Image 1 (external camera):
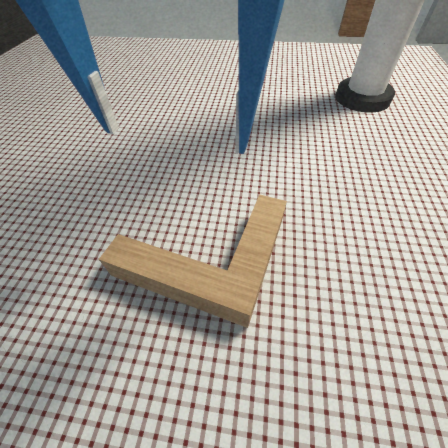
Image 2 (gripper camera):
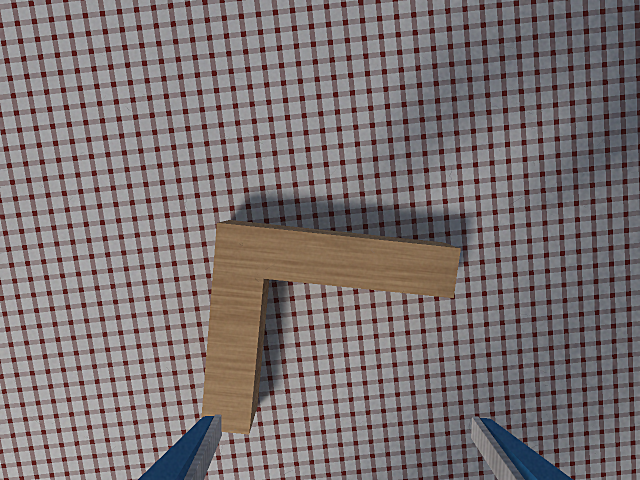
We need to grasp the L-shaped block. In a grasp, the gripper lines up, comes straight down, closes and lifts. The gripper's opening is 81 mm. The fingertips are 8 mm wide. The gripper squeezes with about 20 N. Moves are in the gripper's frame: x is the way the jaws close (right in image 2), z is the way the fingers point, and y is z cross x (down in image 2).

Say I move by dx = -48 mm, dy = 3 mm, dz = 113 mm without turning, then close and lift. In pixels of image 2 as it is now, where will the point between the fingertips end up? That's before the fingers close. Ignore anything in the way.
(254, 323)

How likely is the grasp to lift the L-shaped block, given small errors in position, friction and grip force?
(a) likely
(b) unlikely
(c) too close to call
a
